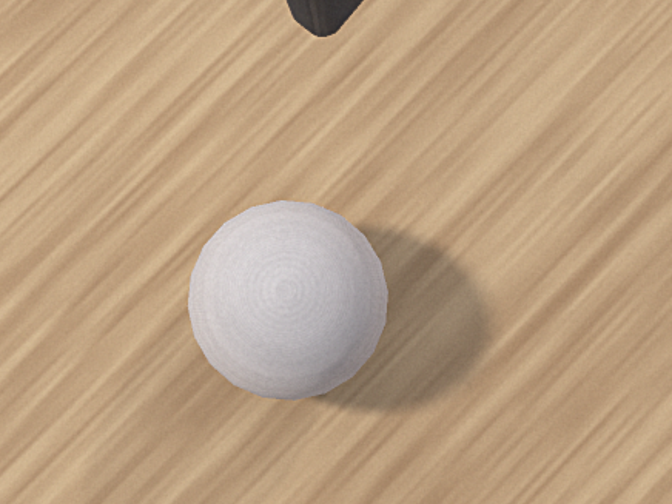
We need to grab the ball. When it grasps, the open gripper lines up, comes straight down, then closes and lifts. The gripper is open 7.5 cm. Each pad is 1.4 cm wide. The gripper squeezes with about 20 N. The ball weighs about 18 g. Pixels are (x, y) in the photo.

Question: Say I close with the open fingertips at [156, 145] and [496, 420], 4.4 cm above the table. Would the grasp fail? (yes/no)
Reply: yes
